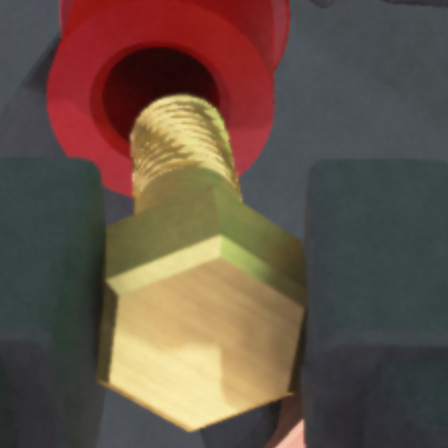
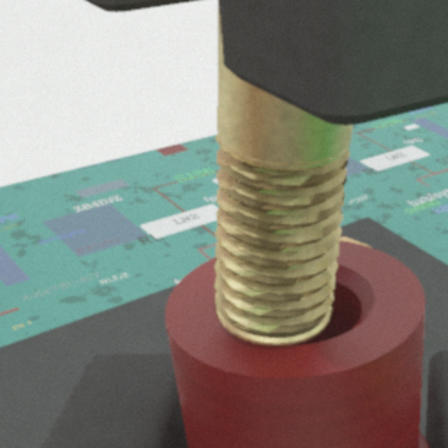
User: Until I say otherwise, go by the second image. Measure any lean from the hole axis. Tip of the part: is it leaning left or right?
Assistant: Left.

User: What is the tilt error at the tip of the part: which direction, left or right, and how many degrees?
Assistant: Left, 7°

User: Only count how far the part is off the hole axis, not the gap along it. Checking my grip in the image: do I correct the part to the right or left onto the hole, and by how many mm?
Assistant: Right, 1.5 mm

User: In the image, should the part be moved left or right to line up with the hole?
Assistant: Right

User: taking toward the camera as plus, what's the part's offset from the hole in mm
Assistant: +2.5 mm

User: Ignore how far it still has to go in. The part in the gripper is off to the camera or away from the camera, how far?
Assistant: To the camera, 2.5 mm.

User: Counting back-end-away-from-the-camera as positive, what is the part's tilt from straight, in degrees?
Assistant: -4 degrees
